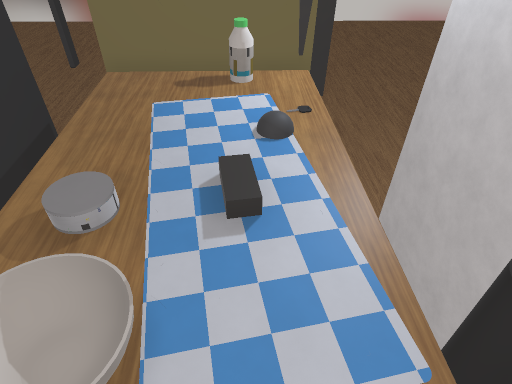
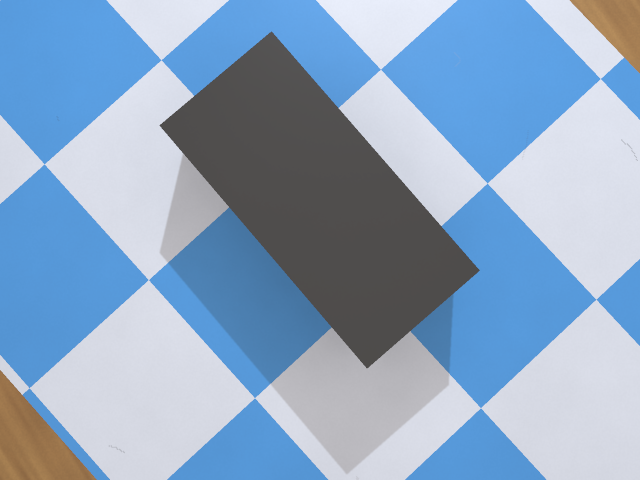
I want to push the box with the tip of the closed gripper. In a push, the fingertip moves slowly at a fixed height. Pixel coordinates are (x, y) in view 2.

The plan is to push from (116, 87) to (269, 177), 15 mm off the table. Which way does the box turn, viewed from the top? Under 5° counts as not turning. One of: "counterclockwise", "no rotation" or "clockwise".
no rotation
